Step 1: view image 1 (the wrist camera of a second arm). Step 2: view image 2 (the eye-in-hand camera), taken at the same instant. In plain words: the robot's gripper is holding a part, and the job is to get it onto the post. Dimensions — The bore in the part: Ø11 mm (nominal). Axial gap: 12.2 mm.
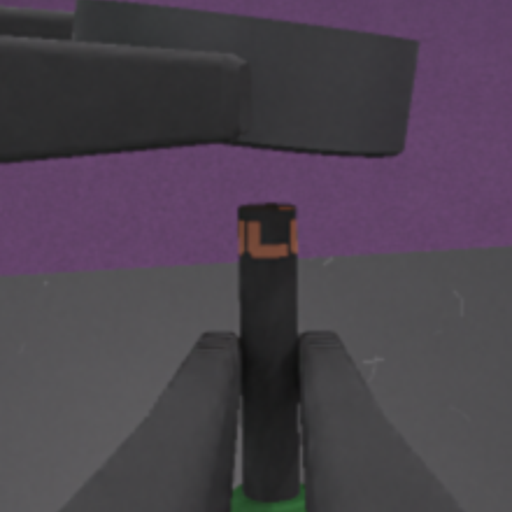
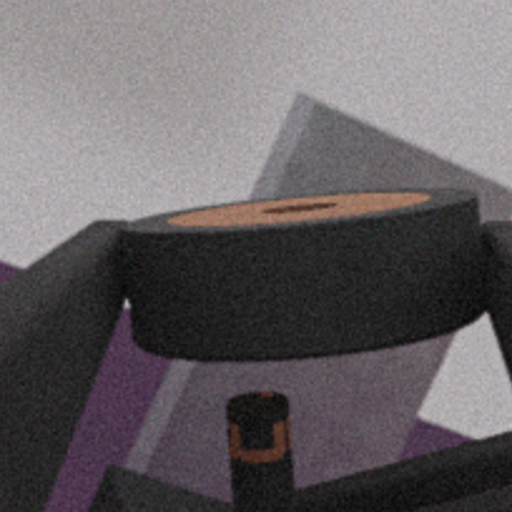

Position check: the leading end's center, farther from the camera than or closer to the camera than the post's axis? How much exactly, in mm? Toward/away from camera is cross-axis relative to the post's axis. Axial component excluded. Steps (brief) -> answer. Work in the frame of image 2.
Image 2: leading end at (309, 324), post at (257, 402)
Image 1: leading end at (235, 132), post at (267, 206)
Let g be the gap along the axis, d the offset away from image 2's camera, and s the offset to the right in image 2
s ≈ 8.2 mm
In image 2 it looks 10.3 mm out along the axis: 0.93 g + 0.36 d - 0.01 s = 10.3
In image 1 it looks -4.6 mm across the axis (right is positive): 0.97 d - 0.23 s = -4.6
Solving: g = 12.2 mm, d = -2.8 mm
Answer: closer, 2.8 mm

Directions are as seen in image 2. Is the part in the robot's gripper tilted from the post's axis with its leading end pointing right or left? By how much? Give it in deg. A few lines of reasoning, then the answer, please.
Leading end at (309, 324)
10 mm back along its center line: (303, 254)
If it were straight, that would be at (305, 255)
The difference has a component of 2.1 px left
At about 7.1 px/mm, that's 2.1 / 7.1 = 0.3 mm
Its tail end leans asin(0.3 / 10) = 2° that way, so its leading end points right
Answer: right, 2°

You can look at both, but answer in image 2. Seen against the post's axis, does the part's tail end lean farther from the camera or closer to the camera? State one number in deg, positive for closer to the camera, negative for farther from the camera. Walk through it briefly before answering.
If it were straight, the part would be seen about 72° from end-on
It's seen about 80° from end-on
Its tail end leans 80 - 72 = 8° farther from the camera, so its leading end points closer to the camera
Answer: -8
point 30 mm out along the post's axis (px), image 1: (264, 11)
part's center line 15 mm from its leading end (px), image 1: (247, 30)
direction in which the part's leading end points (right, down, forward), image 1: [-0.13, 0.98, 0.14]
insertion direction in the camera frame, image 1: [0.02, 0.99, 0.13]
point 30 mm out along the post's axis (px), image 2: (243, 201)
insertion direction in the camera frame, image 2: [0.06, 0.98, 0.16]
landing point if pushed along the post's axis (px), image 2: (314, 406)
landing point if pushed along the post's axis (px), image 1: (236, 213)
